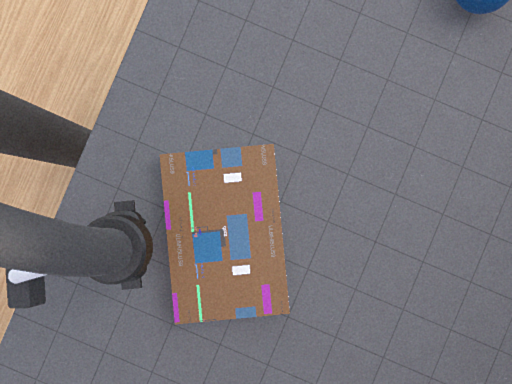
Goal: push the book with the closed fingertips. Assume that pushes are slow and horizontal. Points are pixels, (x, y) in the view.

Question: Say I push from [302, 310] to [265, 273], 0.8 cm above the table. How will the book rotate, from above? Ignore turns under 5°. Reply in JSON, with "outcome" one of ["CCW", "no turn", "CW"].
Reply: {"outcome": "CW"}
